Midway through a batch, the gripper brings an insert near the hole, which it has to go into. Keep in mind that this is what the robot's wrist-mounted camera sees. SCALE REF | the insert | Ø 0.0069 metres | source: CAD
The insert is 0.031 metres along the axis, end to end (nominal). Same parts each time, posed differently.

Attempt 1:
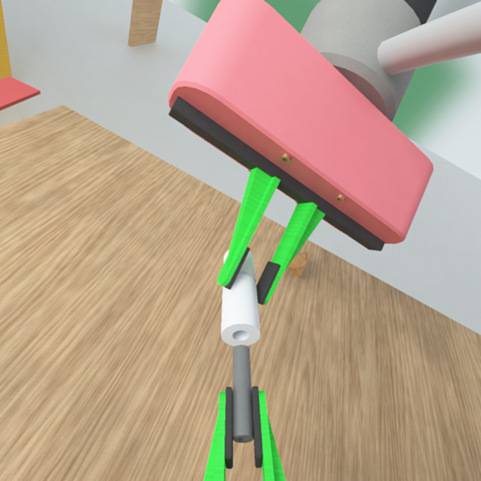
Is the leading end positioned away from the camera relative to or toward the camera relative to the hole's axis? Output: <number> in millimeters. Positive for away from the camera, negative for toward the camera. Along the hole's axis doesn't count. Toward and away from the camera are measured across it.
0.0
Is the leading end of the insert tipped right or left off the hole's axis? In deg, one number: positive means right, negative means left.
0

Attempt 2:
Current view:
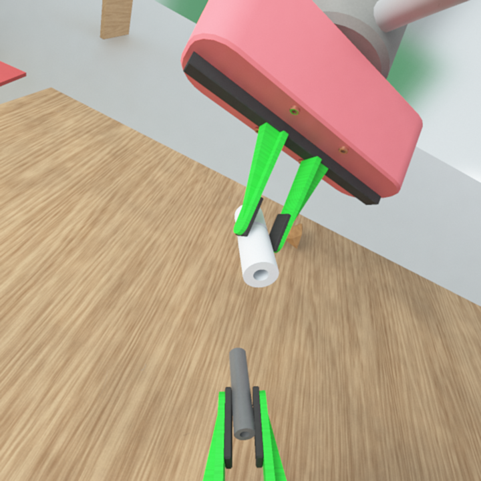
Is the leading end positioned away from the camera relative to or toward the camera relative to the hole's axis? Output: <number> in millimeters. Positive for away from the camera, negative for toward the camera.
13.4

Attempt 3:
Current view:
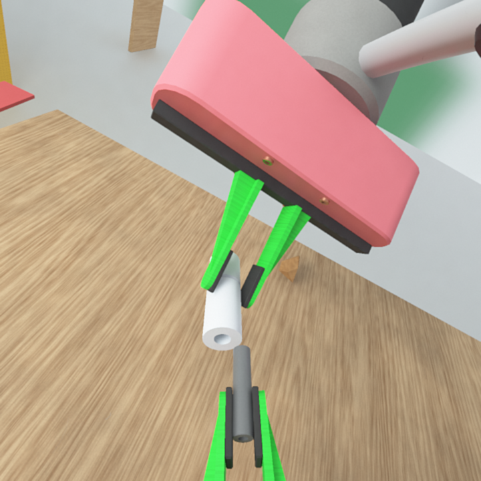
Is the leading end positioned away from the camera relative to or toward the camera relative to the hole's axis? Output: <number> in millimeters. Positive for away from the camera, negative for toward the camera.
0.0
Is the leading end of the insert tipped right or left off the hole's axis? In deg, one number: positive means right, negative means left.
1

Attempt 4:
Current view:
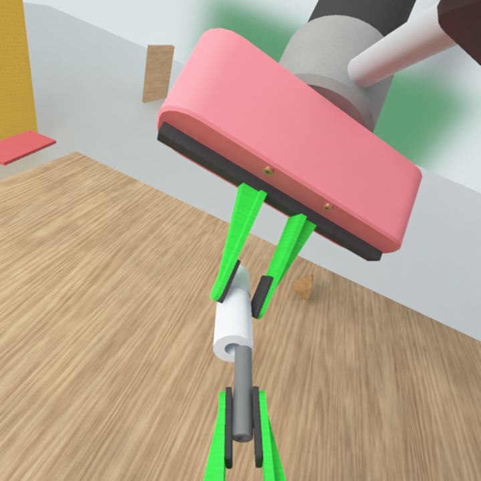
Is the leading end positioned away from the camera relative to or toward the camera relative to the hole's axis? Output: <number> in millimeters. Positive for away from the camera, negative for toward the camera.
-0.5
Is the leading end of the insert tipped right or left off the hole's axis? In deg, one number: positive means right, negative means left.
2

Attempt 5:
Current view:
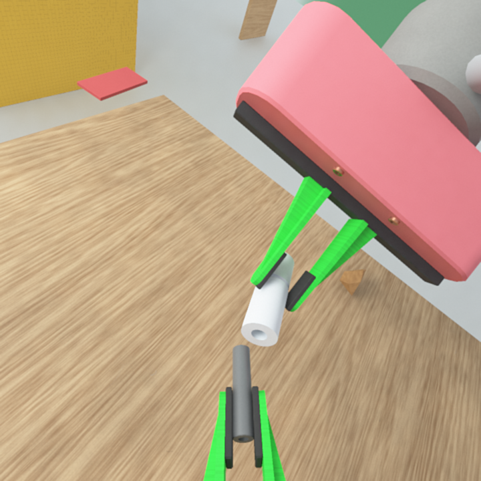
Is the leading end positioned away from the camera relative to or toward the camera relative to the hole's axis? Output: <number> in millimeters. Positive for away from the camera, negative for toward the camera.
-3.3
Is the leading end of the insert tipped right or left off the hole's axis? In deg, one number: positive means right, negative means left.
-17

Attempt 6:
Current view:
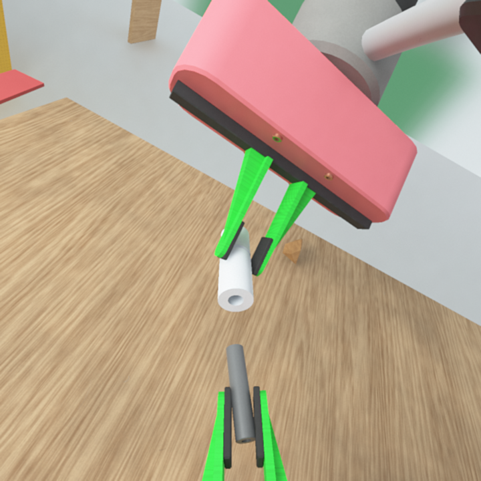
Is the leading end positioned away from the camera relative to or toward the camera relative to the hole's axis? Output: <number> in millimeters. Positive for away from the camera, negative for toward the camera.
1.2
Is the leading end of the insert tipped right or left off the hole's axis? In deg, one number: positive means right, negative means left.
-7

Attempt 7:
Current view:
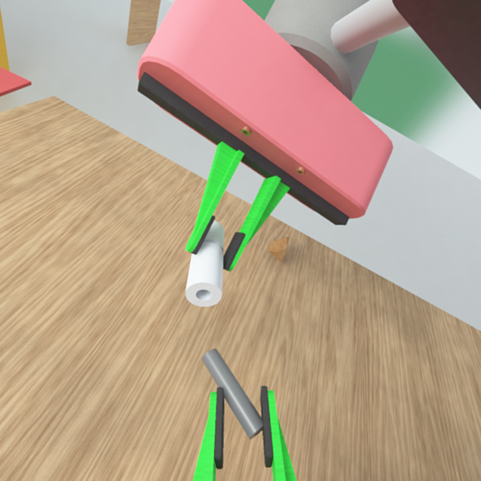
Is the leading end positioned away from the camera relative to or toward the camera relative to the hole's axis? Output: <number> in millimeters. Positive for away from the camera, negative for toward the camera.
3.6
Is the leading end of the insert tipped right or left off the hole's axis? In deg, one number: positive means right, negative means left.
-34

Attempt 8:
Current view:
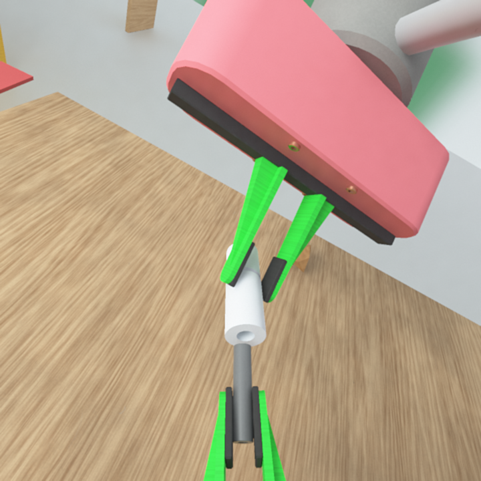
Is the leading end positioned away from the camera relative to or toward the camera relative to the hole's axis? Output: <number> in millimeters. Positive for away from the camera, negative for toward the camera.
2.7
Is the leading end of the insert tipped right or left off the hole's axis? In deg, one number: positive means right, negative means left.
1
